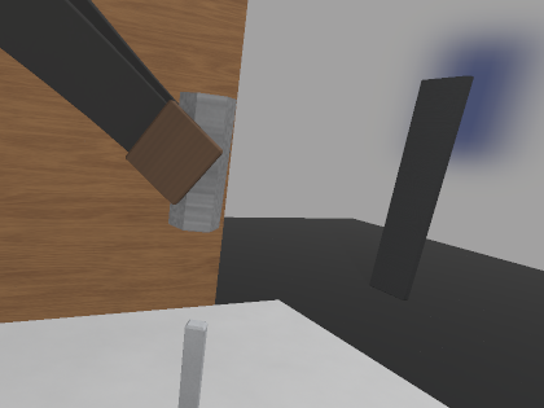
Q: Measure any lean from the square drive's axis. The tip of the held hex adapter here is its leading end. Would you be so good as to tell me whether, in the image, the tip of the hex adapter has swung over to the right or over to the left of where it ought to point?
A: It has swung 2° over to the left.

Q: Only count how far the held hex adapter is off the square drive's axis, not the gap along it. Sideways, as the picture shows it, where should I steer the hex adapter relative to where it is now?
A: Further right

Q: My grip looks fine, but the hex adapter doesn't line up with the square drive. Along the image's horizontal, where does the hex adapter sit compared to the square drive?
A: To the left of it.
